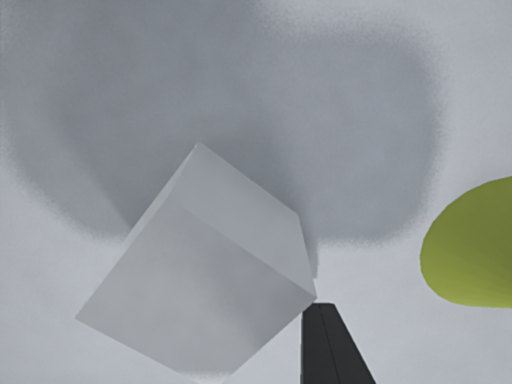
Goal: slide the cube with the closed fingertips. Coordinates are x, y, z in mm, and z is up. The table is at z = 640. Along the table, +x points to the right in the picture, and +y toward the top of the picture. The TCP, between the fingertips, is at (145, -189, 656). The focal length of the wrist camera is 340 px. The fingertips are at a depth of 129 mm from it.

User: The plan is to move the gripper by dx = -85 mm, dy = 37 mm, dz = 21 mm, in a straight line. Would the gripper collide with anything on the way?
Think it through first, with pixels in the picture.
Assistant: Path of the gripper's tip: (316, 309) to (35, 260)
Height above the table: 16 mm to 37 mm
After 16 mm, a finger hits the cube at (255, 352).
Answer: Yes
